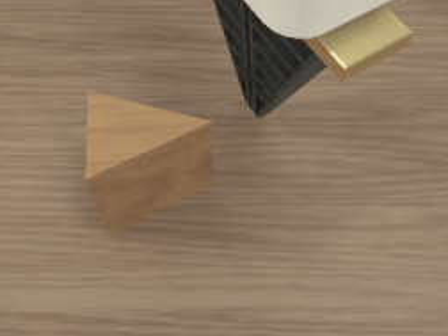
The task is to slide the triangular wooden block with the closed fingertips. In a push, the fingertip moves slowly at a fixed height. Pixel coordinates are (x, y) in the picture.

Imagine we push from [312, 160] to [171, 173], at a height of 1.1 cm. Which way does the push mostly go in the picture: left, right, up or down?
left

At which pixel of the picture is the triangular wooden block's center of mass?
[136, 162]

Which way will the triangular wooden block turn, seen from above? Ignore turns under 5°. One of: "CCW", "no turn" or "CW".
no turn
